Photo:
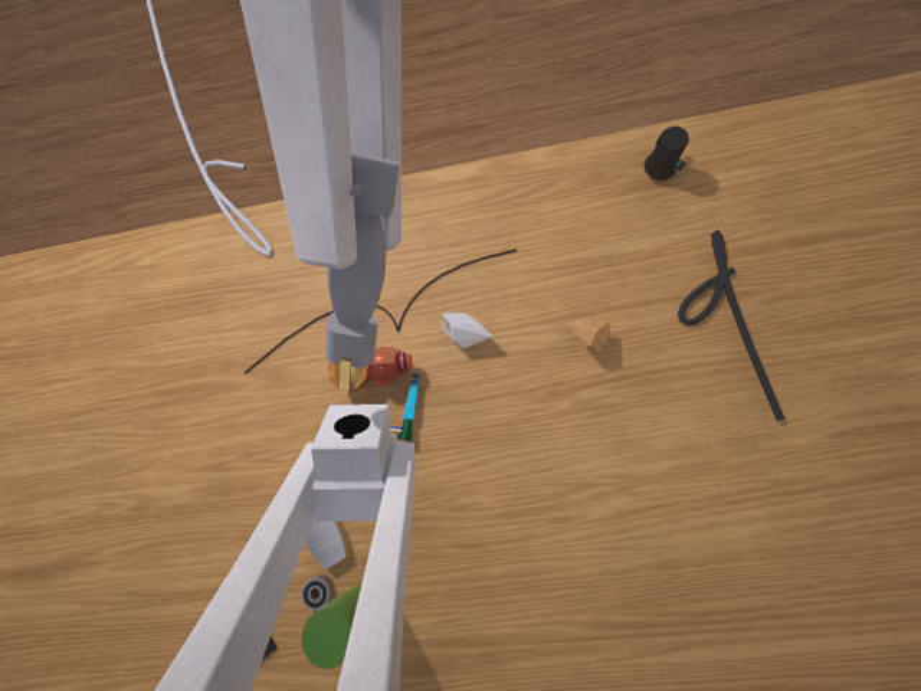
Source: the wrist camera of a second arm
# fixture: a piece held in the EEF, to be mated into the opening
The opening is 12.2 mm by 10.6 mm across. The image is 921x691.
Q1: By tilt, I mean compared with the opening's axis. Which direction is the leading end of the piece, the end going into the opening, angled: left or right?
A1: left

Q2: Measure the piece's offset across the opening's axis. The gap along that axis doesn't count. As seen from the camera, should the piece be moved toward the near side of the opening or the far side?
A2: near

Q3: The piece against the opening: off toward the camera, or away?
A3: away

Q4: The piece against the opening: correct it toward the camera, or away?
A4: toward the camera

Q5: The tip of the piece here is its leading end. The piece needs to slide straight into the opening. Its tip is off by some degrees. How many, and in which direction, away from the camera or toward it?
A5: 15.9 degrees, away from the camera.

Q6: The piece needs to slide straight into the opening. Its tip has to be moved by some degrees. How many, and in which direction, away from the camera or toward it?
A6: 15.9 degrees, toward the camera.
